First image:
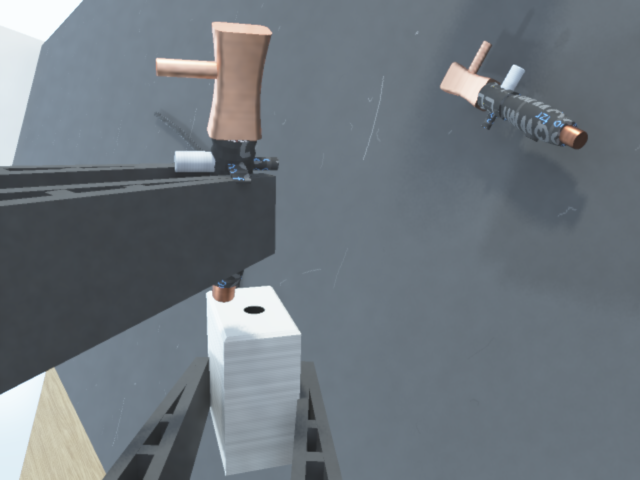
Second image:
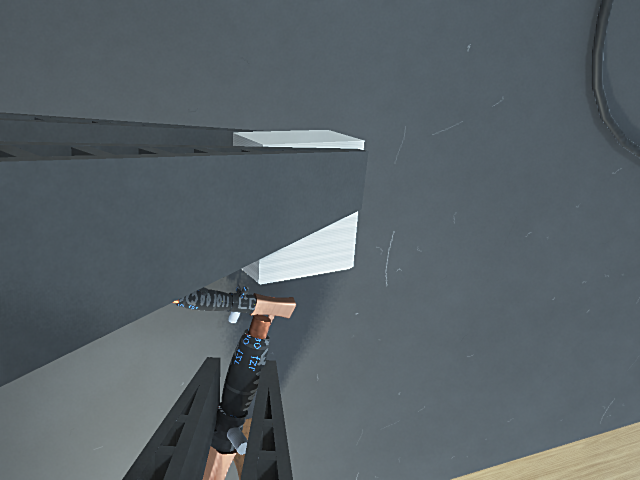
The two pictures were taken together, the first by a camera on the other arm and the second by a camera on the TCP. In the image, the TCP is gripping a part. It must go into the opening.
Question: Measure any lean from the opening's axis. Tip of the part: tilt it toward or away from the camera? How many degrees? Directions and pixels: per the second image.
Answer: Toward, 6°
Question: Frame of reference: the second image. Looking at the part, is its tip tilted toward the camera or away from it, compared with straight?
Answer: away
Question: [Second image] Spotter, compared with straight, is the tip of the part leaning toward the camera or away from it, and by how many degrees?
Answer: Away from the camera, 6°
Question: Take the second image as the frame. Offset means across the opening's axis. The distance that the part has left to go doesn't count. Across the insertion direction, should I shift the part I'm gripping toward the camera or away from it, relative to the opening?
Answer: I should shift it away from the camera.
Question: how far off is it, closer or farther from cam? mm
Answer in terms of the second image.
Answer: closer, 13.8 mm
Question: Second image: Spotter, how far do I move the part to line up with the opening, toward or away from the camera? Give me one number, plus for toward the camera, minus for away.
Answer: -13.8 mm
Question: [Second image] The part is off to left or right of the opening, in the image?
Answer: Left
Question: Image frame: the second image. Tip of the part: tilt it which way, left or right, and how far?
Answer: 15° to the left
